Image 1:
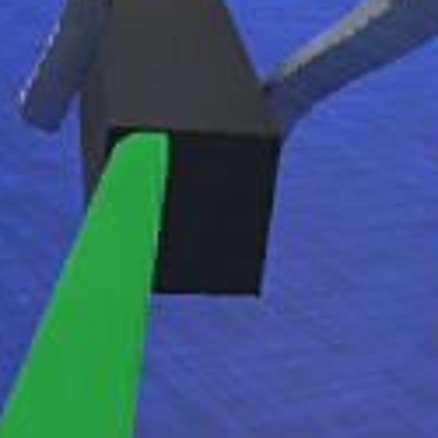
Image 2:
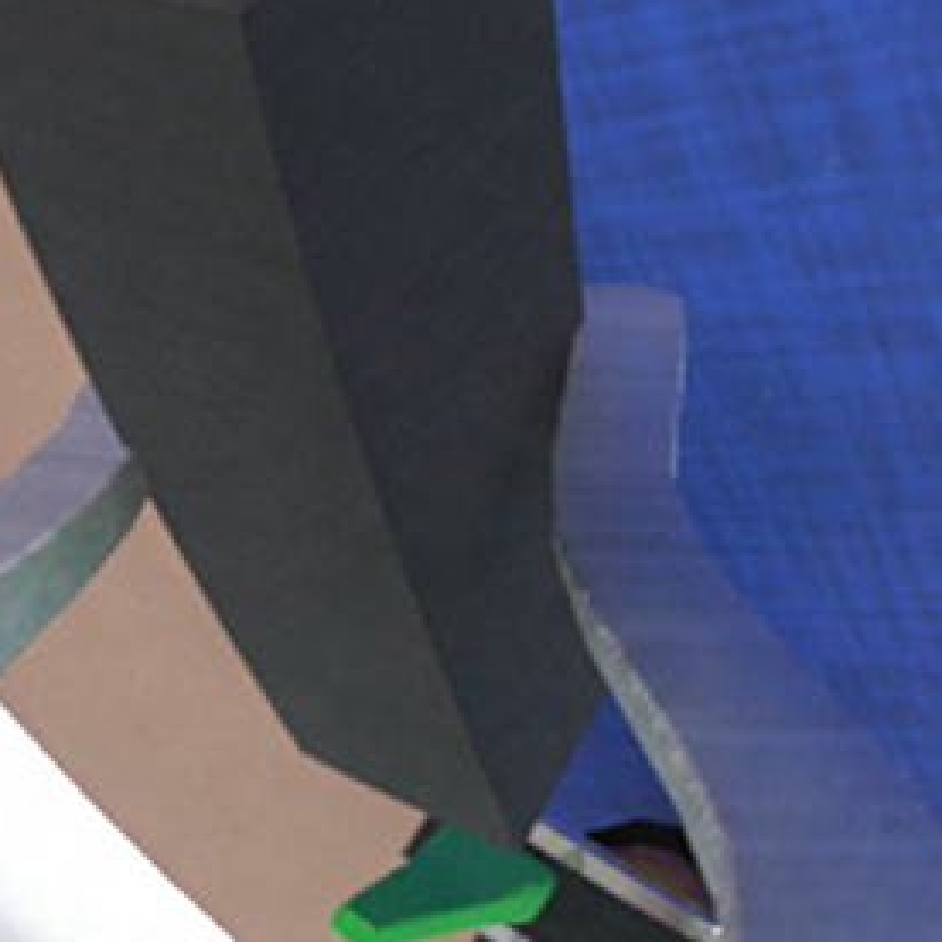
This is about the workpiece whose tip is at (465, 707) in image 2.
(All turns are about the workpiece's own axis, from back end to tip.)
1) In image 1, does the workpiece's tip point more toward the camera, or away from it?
Toward
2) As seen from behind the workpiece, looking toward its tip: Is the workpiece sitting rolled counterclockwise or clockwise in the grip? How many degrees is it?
Clockwise, 20°
